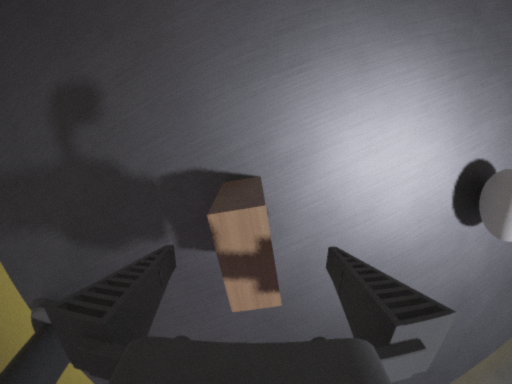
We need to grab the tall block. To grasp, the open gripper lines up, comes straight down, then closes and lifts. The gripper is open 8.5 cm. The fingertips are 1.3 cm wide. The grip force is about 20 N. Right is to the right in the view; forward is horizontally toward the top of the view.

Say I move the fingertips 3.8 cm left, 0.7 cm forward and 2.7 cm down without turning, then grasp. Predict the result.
A finger hits the tall block on the way in.

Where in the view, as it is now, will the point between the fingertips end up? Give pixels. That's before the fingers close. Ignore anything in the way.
(192, 228)

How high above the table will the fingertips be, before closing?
3.0 cm

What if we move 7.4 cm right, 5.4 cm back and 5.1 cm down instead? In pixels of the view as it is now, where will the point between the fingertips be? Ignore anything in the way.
(340, 283)

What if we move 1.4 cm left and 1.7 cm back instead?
(226, 283)

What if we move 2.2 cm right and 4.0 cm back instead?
(287, 312)
